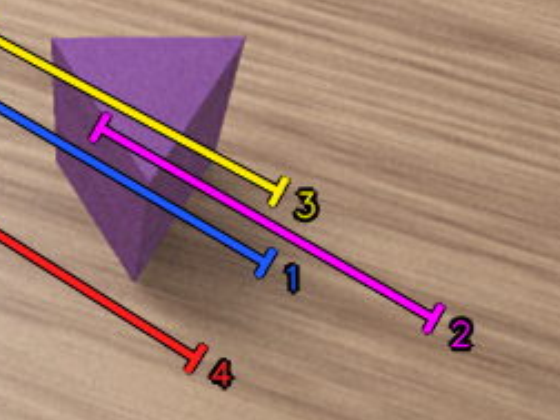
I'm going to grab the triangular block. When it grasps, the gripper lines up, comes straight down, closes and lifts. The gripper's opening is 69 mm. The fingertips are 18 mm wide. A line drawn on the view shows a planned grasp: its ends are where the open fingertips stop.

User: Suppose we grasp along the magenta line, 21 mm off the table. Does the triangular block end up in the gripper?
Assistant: No.
